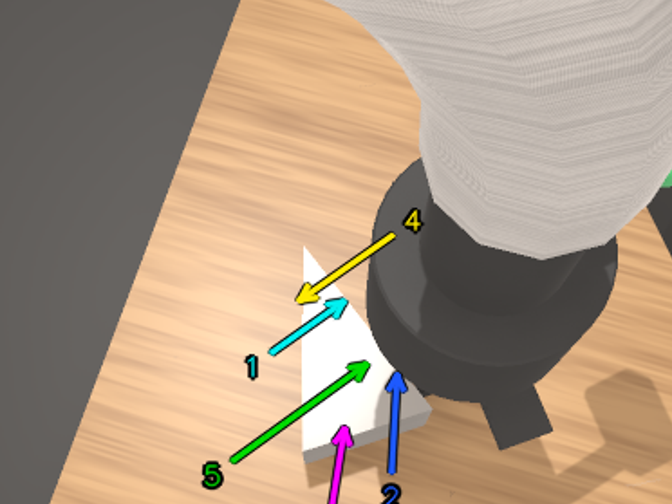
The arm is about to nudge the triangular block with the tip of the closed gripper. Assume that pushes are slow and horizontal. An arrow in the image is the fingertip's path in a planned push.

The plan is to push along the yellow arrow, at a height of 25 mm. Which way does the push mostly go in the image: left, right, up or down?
left

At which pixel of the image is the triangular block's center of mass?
(345, 376)

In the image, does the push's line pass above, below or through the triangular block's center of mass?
Above it

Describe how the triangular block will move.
It slides, and turns counterclockwise by about 25° (seen from above).
